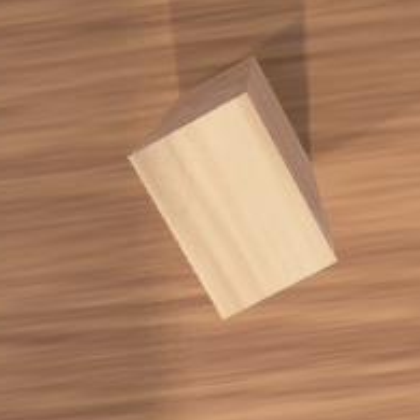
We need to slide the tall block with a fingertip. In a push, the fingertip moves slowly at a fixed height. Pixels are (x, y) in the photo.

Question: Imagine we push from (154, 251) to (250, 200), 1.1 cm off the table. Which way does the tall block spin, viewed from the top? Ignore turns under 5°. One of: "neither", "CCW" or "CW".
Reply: CCW
